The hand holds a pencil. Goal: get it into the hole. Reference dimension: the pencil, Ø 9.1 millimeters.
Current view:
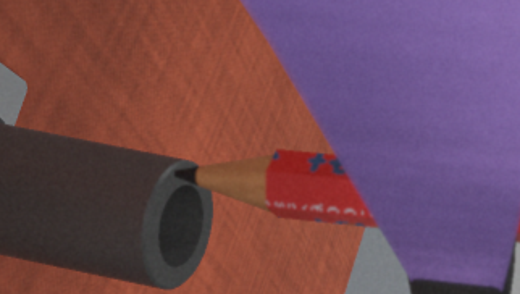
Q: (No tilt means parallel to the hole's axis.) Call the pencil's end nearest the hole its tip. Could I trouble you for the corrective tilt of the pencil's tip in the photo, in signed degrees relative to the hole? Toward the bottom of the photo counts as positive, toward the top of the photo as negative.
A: -5°
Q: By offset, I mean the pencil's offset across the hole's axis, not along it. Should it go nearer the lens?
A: No
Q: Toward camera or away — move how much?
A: 13 mm away from the camera.
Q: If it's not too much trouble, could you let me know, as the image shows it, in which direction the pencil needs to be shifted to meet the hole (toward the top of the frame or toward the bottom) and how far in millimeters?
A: Toward the bottom of the frame, 7 mm
